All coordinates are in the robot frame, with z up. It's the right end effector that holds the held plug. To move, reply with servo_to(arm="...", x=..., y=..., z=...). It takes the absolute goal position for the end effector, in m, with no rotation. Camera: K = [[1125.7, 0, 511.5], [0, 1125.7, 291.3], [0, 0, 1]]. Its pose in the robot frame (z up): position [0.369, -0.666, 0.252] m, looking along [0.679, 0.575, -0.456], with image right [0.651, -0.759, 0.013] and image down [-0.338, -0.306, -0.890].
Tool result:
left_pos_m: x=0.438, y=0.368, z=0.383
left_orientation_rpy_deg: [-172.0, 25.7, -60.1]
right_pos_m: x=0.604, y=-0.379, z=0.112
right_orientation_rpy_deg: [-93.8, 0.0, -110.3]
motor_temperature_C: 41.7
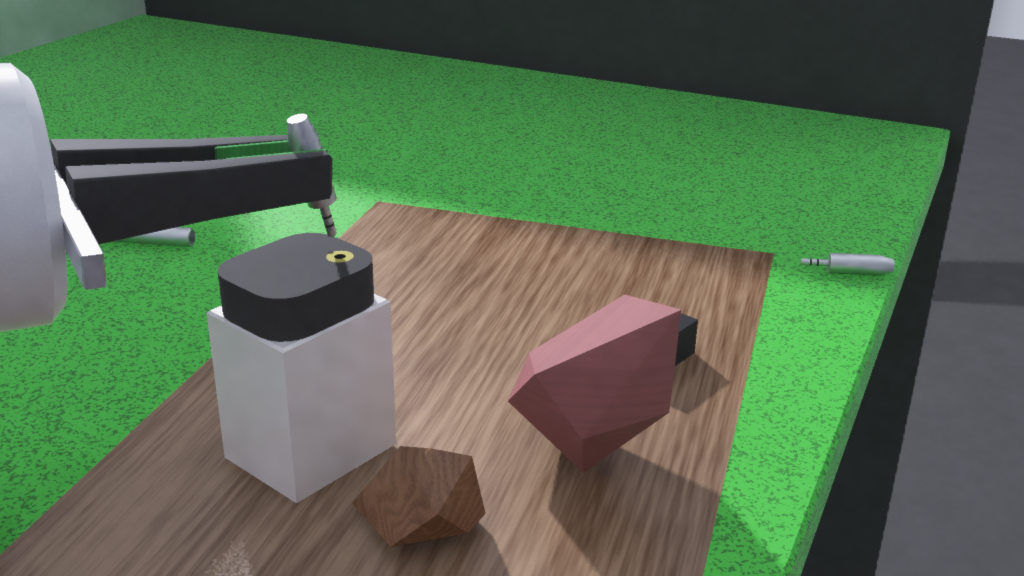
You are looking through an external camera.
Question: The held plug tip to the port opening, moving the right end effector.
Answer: servo_to(arm="right", x=0.601, y=-0.386, z=0.107)
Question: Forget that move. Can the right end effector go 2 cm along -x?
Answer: servo_to(arm="right", x=0.584, y=-0.379, z=0.112)
